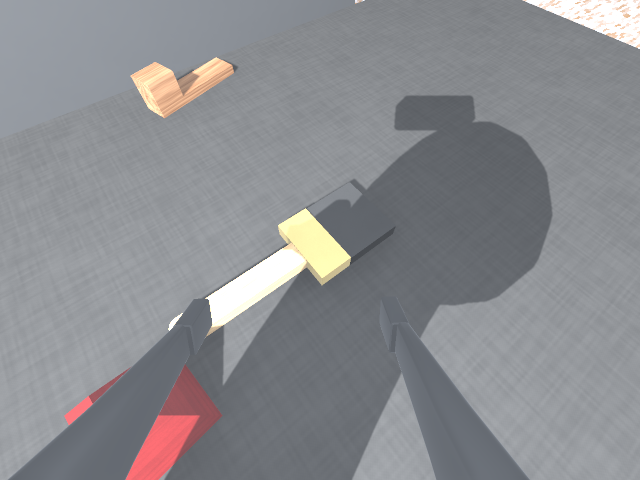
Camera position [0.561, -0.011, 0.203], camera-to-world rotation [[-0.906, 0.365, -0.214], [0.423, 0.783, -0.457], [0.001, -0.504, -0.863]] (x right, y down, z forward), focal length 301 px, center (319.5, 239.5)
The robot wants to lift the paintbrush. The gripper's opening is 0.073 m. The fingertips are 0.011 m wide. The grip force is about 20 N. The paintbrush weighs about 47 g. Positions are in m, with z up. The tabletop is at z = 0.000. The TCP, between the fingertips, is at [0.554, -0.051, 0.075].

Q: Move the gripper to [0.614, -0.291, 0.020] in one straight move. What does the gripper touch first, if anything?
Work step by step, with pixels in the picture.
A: Path of the gripper's tip: [295, 310] to [136, 121]
Height above the table: 0.075 m to 0.020 m
Nothing is in the way.
Answer: Nothing

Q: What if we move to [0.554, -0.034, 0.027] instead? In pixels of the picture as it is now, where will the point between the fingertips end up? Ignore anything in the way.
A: [314, 365]

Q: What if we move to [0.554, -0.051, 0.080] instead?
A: [294, 307]
